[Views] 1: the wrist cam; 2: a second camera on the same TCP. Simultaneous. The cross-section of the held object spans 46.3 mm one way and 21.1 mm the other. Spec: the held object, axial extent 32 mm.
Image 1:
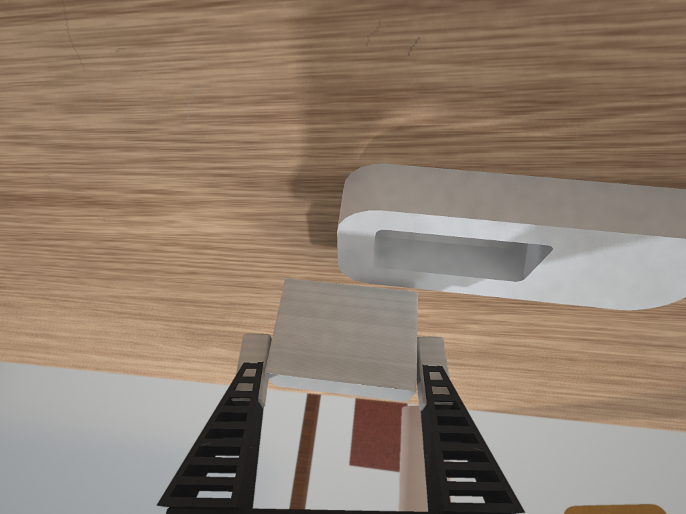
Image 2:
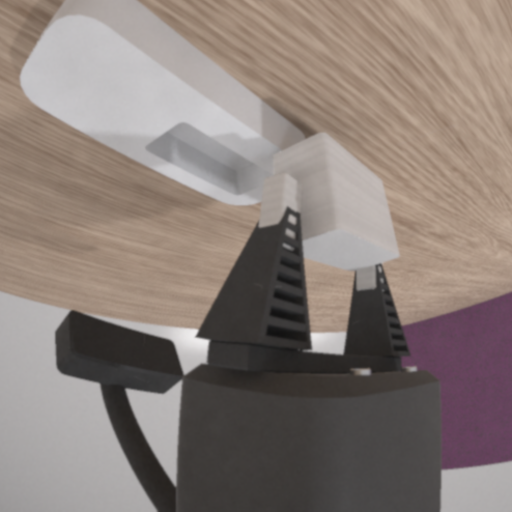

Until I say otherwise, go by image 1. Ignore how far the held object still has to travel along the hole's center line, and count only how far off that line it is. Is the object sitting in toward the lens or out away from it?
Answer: out
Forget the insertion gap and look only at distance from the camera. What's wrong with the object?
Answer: Too far from the camera.
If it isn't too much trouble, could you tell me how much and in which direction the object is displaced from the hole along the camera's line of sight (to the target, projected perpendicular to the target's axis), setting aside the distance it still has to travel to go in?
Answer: 28 mm away from the camera
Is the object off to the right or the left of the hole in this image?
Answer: The left
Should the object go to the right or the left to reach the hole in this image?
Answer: The right
